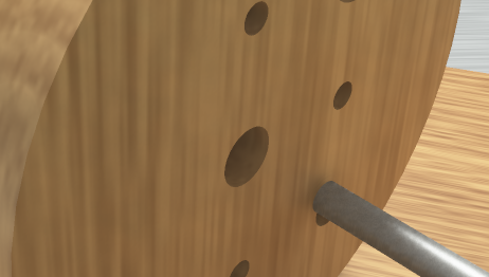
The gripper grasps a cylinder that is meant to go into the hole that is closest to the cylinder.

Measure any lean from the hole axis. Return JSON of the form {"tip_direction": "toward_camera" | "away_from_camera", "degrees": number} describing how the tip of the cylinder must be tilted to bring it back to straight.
{"tip_direction": "toward_camera", "degrees": 2}
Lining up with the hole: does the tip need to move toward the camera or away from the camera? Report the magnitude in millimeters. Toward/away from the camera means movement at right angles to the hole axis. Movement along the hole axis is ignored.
8.2 mm away
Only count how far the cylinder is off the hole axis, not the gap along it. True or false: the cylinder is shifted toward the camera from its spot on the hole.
True
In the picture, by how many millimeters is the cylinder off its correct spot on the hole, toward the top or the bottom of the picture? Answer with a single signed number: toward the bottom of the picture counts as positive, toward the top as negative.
-2.0 mm
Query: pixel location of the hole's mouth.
[328, 207]
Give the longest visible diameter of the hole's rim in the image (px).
41
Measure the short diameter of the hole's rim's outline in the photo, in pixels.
17
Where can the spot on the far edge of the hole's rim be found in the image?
[336, 212]
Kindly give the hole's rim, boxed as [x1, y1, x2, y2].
[315, 189, 341, 226]
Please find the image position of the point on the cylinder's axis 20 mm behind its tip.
[389, 235]
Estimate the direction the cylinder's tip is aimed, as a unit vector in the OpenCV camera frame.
[-0.70, -0.42, 0.59]
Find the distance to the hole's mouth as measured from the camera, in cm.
27.4 cm
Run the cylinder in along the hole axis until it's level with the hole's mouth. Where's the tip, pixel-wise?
[320, 194]
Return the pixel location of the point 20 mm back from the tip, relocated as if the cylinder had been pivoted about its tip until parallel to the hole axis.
[391, 234]
